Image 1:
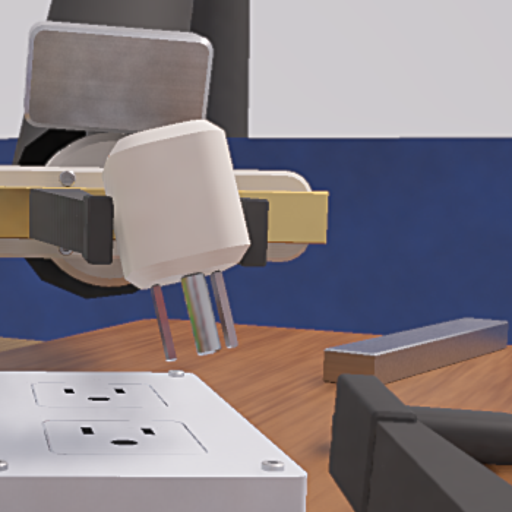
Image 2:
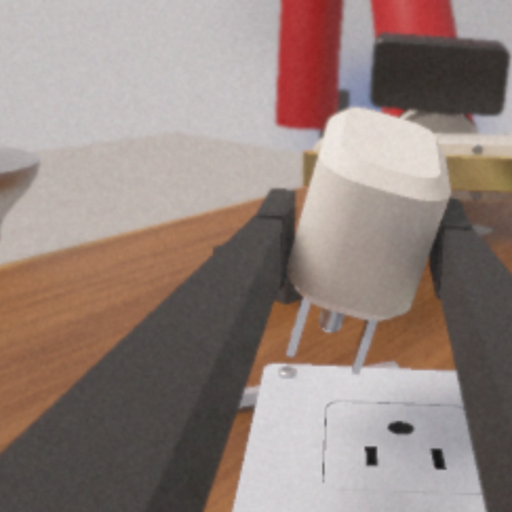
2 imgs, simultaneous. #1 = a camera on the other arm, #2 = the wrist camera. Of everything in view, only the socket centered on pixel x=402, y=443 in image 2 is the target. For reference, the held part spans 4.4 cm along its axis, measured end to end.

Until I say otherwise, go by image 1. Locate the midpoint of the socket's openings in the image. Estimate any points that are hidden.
[120, 436]

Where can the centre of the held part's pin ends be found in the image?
[205, 353]

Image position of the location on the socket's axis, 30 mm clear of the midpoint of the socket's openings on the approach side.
[124, 290]

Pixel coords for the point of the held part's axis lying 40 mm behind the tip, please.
[161, 159]

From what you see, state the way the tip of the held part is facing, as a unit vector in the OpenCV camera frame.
[0.22, 0.98, -0.04]

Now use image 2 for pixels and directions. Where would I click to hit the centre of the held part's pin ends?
[325, 342]

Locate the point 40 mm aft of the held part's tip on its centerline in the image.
[384, 158]

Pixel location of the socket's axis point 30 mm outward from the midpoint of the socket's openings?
[413, 296]

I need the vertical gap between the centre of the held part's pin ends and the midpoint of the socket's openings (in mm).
18 mm

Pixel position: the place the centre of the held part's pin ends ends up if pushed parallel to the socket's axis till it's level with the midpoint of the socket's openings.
[321, 426]

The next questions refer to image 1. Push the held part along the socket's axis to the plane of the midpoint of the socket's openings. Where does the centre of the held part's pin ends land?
[202, 442]

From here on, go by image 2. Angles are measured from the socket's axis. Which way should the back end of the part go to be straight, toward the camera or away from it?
Away from the camera, by 9°.

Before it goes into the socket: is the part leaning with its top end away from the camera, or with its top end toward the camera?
toward

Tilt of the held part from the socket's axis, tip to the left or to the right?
Left

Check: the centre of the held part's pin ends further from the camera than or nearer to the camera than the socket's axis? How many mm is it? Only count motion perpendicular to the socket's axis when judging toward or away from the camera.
Further, 4 mm

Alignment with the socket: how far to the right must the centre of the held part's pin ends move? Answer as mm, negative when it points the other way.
16

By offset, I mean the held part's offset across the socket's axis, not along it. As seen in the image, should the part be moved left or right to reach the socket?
Right
